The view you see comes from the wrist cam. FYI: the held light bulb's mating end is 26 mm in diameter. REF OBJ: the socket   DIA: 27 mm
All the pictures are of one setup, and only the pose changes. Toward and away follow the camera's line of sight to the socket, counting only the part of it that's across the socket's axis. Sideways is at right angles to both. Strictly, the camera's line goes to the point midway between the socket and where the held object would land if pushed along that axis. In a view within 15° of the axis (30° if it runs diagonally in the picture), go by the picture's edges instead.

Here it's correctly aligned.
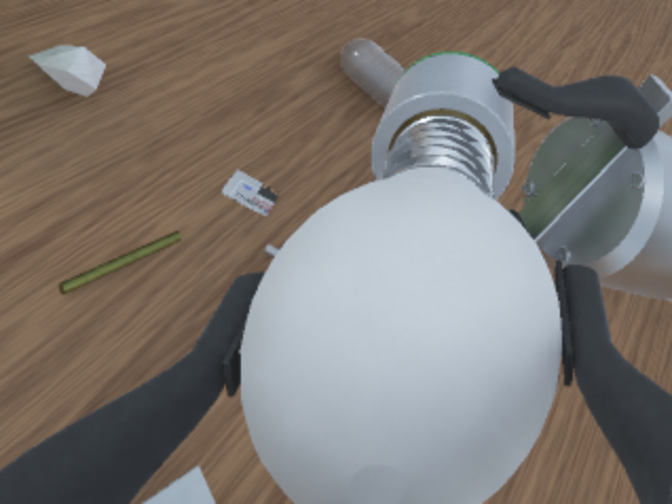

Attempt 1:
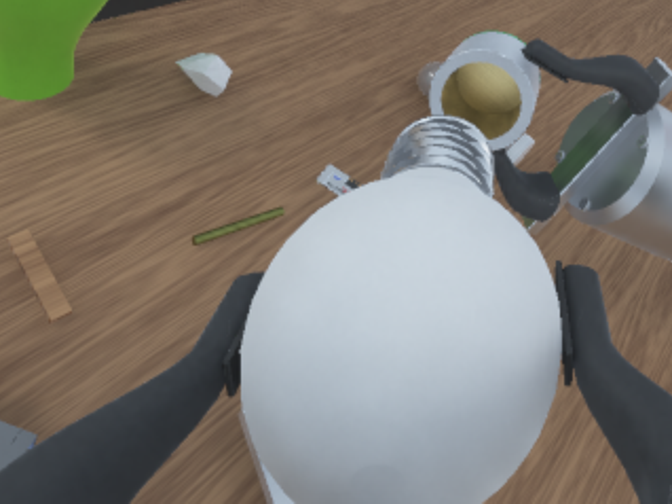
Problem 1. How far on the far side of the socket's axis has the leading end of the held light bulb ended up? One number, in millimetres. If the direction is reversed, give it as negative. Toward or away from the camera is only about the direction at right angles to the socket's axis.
-2.8
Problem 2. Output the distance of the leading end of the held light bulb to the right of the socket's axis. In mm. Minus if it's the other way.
-1.7
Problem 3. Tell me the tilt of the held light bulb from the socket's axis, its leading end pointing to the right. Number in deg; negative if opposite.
-9
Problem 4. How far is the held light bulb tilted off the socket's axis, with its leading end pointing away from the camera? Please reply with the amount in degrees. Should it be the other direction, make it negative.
-2
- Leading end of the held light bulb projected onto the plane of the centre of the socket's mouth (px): (480, 91)

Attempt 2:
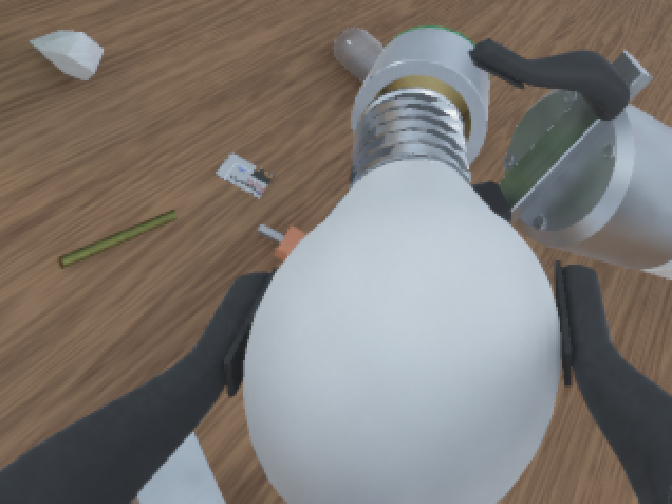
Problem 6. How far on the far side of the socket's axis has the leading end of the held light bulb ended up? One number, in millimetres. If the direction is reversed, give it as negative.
-4.6
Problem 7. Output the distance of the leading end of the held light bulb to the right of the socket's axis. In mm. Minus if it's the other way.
-1.7
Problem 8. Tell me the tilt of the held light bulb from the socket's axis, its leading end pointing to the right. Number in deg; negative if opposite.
-11
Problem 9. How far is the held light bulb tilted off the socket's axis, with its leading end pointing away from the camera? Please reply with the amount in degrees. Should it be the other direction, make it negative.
-9
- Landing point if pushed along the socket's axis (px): (418, 106)

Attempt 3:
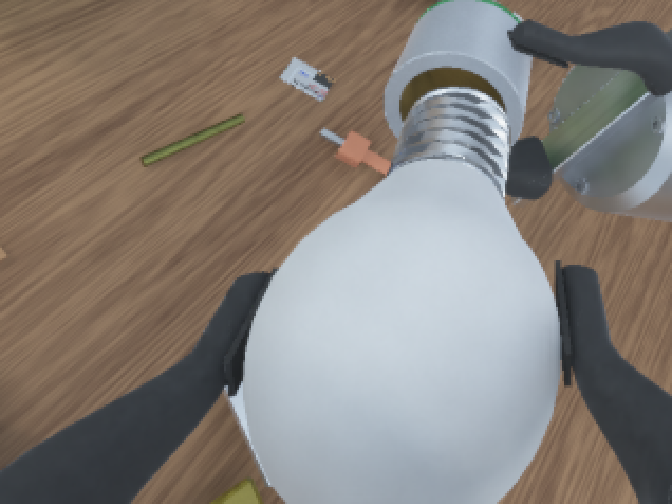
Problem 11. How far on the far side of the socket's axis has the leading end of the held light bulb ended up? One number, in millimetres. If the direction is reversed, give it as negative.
-0.7
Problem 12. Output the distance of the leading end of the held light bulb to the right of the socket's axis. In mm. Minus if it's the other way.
2.5
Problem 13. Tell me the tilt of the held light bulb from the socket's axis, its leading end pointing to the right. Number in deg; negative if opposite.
-2
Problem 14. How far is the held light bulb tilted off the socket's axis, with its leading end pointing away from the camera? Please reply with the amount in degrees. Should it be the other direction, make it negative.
1
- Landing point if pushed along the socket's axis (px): (463, 113)
